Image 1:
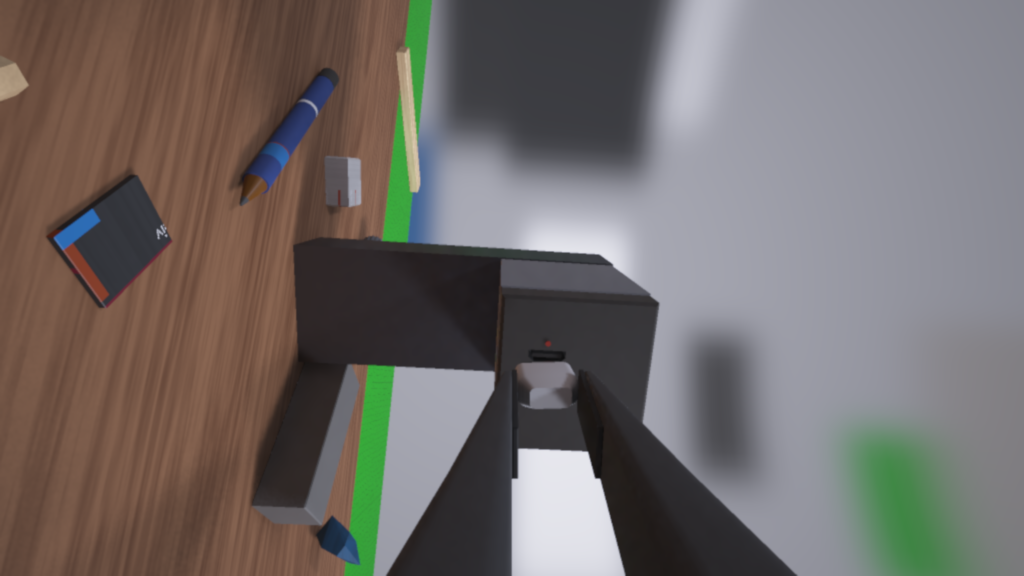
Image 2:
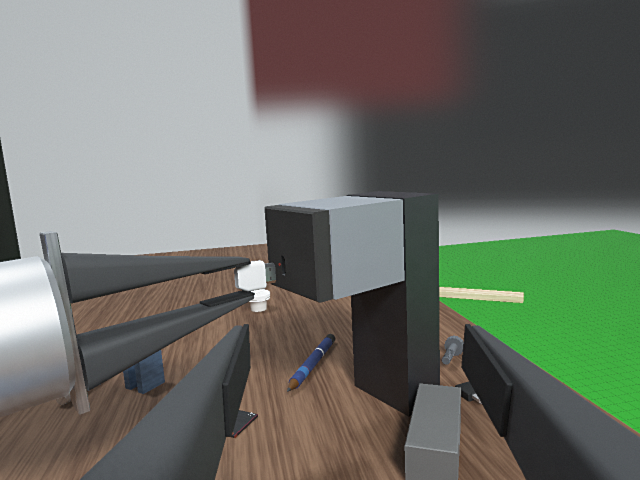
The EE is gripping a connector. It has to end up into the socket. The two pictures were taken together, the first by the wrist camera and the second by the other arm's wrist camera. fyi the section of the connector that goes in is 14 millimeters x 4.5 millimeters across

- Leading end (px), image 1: (539, 367)
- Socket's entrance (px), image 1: (546, 356)
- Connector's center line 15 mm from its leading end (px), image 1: (545, 382)
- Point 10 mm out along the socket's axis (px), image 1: (549, 366)
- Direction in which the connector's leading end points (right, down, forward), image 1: [-0.06, -0.16, 0.99]
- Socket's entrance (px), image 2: (283, 265)
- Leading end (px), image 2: (274, 272)
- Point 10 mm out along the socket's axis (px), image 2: (271, 268)
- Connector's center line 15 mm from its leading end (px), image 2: (254, 275)
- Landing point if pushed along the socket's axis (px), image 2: (284, 270)
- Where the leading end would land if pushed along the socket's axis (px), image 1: (537, 358)
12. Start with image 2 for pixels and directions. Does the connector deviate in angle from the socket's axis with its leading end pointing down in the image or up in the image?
Down
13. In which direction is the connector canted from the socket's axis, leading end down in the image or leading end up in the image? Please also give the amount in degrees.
3 deg down
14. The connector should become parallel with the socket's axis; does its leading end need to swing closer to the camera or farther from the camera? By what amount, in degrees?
3 deg farther
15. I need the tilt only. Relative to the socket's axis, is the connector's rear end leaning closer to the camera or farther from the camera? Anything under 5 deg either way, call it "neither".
neither
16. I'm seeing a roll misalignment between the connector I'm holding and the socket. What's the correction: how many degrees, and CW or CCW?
4° CW
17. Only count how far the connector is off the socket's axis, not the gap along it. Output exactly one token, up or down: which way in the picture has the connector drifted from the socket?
down
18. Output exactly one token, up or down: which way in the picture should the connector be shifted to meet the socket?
up
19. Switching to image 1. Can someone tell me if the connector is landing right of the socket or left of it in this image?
It's landing left of it.
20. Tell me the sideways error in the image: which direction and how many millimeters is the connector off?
Left, 3.5 mm
